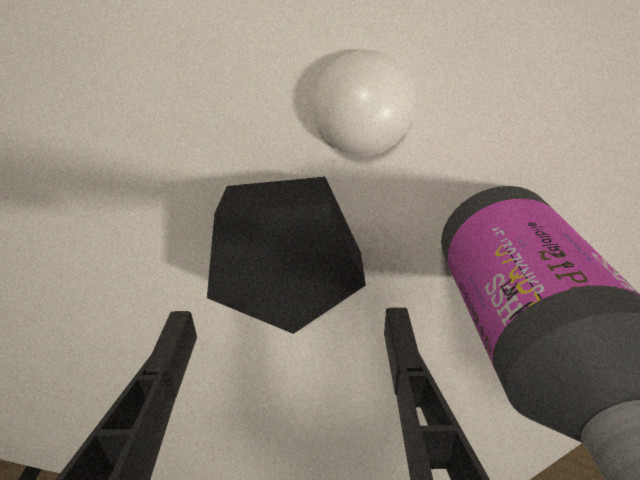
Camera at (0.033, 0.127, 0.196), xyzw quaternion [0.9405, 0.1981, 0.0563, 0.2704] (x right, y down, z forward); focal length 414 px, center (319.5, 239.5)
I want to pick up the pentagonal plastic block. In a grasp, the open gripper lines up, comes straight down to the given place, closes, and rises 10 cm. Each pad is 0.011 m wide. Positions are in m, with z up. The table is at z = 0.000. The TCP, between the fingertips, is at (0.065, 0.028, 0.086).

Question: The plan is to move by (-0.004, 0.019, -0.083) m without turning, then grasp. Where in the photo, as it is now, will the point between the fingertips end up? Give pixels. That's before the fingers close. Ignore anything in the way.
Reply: (306, 180)

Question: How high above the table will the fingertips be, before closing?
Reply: 0.004 m

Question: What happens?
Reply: A finger hits the pentagonal plastic block on the way in.

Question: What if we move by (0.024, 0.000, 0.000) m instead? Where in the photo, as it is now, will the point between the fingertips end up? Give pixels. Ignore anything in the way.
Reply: (350, 342)

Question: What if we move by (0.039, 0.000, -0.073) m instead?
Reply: (367, 248)
